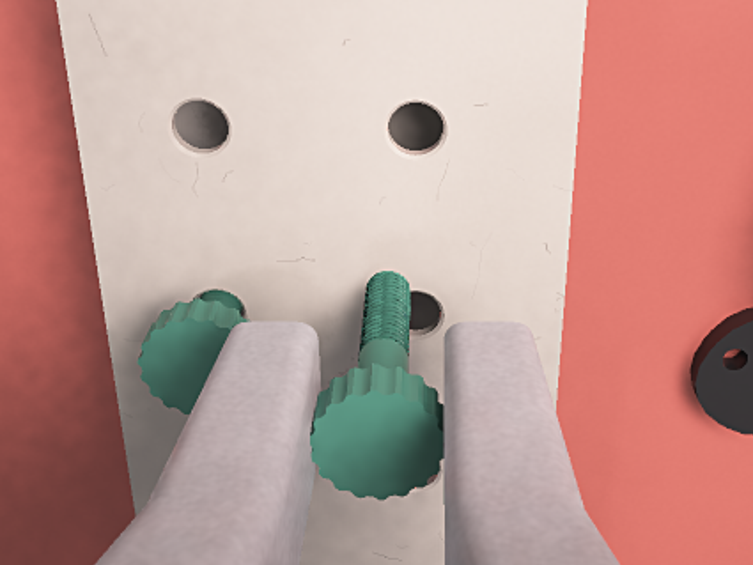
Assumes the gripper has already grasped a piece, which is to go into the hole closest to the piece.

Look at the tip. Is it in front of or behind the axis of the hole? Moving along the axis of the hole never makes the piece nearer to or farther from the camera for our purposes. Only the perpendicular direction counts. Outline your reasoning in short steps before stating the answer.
Tip at [388, 289], hole at [415, 315]
Gap along the axis ≈ 0.2 mm
Pushed straight in, it lands at [388, 288]
Its miss has a component of 26.1 px toward the viewer
Scale that way ≈ 6.51 px/mm
Offset = 26.1 / 6.51 = 4.0 mm
Answer: In front

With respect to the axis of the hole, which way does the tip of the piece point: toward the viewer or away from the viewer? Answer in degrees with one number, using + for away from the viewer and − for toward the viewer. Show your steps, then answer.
If it were straight, the piece would be seen about 30° from end-on
It's seen about 32° from end-on
Its rear end leans 32 - 30 = 2° away from the viewer, so its tip points toward the viewer
Answer: -2

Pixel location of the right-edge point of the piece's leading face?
[410, 290]

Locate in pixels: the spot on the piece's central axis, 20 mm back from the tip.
[382, 381]

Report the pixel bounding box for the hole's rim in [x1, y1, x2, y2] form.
[389, 293, 440, 337]

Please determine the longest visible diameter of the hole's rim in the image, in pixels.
52 px

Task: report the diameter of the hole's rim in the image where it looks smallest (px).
44 px

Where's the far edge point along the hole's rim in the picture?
[413, 337]

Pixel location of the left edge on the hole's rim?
[389, 314]

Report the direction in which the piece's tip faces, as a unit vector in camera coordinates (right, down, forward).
[-0.01, -0.45, 0.89]

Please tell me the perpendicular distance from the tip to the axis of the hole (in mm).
5.5 mm
